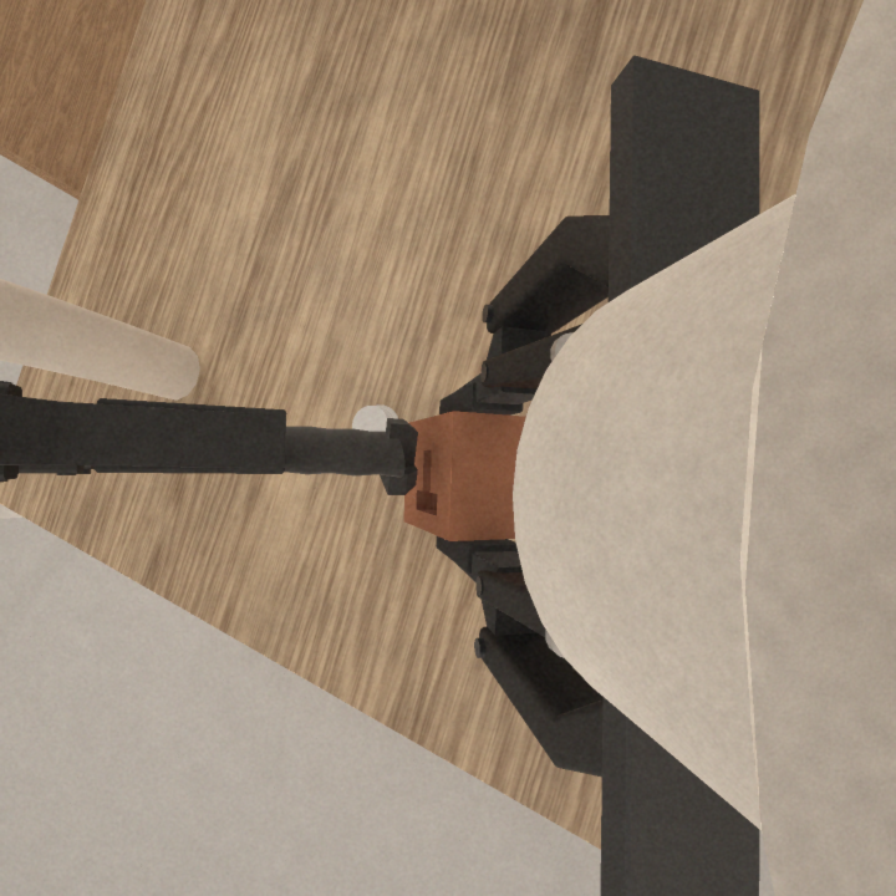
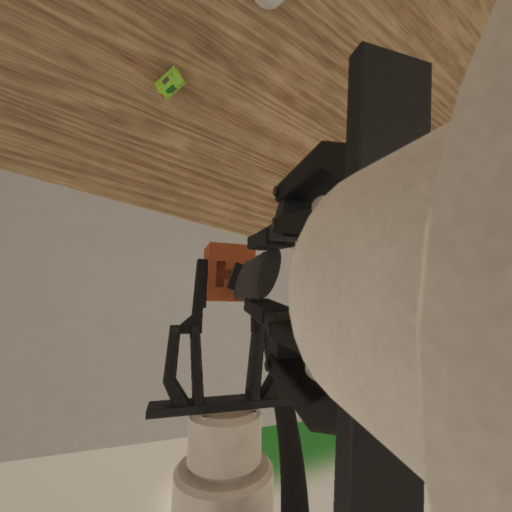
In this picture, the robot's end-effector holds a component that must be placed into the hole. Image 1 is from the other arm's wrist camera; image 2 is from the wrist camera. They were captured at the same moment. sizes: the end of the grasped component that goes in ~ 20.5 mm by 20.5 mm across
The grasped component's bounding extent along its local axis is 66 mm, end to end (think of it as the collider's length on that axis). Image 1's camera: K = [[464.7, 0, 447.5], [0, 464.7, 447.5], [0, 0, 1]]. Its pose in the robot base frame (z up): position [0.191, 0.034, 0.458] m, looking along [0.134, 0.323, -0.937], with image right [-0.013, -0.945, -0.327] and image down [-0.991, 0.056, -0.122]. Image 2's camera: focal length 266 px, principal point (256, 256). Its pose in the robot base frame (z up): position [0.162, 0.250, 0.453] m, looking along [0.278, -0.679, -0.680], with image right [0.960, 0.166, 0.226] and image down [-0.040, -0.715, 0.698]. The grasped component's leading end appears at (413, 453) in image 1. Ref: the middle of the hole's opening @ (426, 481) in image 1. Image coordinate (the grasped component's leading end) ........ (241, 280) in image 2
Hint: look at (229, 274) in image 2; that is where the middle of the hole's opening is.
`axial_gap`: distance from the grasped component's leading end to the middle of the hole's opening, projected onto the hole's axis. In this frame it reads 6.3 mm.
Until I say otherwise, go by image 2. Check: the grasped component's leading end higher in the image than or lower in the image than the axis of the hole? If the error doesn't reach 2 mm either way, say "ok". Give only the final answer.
Lower

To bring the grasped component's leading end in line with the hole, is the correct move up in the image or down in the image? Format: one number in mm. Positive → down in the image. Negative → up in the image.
-4.8

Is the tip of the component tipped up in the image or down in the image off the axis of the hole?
Down

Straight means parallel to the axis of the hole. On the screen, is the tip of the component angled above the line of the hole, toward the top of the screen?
No

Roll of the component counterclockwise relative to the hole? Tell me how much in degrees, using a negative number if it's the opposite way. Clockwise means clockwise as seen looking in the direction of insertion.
-18

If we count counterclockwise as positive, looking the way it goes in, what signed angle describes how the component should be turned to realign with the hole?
18°
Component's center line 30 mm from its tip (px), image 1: (316, 449)
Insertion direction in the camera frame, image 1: [0.93, 0.04, 0.37]
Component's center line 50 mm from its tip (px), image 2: (260, 274)
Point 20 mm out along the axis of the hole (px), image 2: (234, 273)
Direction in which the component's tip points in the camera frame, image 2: [-0.29, 0.15, 0.95]
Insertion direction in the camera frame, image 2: [-0.27, 0.08, 0.96]
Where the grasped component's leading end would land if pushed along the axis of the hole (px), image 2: (239, 280)
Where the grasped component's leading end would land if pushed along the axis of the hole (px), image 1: (431, 454)

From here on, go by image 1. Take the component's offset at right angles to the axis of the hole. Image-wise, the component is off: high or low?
High

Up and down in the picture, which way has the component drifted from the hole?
Up
